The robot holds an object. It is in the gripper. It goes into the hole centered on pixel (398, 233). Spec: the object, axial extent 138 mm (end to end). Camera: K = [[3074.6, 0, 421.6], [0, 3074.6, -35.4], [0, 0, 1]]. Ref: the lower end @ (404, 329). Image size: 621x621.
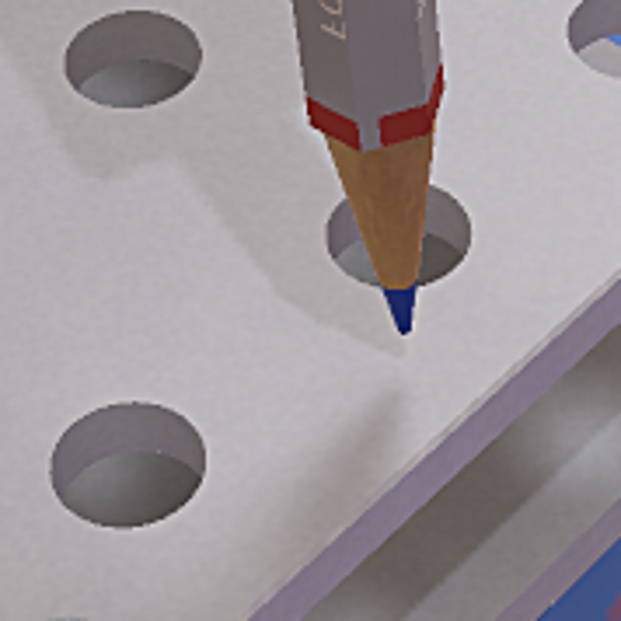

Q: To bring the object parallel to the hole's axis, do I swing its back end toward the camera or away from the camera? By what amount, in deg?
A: toward, 7 degrees

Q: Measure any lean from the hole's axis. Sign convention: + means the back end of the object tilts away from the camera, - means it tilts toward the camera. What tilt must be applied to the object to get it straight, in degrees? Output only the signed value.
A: -7

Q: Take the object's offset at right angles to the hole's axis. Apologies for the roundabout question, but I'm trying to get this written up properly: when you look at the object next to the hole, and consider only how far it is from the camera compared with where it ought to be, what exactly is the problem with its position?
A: It's too close to the camera

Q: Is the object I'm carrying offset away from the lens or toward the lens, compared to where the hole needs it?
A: It's offset toward the lens.

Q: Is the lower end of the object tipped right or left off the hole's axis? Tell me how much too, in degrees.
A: right, 4 degrees

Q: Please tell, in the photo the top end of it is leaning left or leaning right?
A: left
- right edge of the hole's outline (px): (471, 231)
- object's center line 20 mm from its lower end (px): (376, 99)
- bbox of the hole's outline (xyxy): [325, 179, 471, 289]
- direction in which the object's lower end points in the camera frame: [0.09, 0.80, 0.59]
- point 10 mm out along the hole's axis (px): (395, 136)
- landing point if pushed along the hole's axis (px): (405, 361)
